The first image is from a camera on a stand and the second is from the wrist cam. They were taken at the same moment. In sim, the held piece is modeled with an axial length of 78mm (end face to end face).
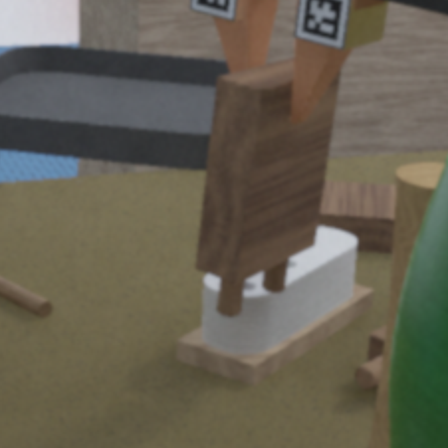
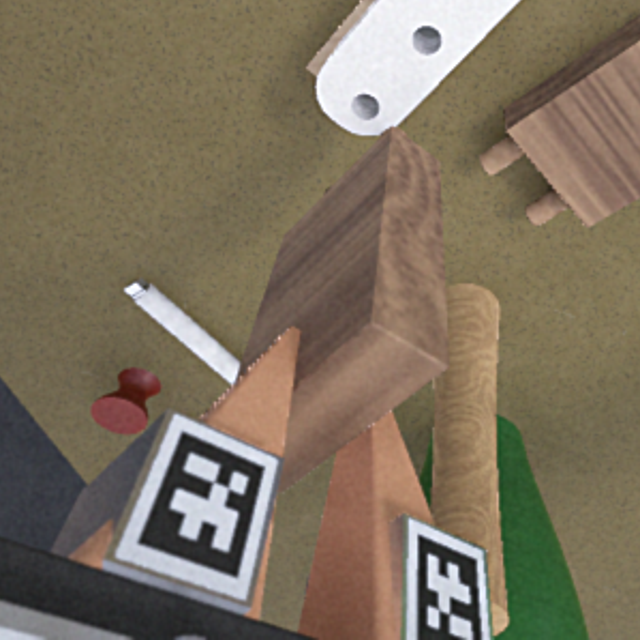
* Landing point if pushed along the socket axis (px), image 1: (250, 307)
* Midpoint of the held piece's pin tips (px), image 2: (364, 168)
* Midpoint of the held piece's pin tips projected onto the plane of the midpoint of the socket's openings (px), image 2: (366, 163)
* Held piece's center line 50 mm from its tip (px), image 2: (342, 295)
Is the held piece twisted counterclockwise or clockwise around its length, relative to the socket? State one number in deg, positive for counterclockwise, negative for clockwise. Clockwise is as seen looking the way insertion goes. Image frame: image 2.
0
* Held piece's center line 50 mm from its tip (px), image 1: (270, 157)
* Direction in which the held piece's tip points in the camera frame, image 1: [-0.12, 0.94, 0.33]
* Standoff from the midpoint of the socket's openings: 2.7 mm
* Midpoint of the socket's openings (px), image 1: (266, 274)
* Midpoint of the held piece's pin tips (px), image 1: (251, 300)
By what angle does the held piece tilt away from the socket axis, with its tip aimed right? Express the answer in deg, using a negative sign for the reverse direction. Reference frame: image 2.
-4
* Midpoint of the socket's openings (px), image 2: (395, 74)
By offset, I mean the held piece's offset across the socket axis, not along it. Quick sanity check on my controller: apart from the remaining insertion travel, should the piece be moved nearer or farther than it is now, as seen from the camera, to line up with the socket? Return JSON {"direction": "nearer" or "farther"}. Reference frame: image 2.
{"direction": "nearer"}
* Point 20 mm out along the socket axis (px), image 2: (385, 104)
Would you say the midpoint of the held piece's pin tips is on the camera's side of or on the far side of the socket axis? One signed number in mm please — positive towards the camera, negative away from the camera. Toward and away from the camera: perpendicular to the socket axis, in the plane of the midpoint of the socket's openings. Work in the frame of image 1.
+29.7
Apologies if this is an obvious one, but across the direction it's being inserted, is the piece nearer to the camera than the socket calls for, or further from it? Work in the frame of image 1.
nearer
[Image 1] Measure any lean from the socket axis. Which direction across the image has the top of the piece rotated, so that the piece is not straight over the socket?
Right
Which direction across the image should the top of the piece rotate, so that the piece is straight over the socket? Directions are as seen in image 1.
Left
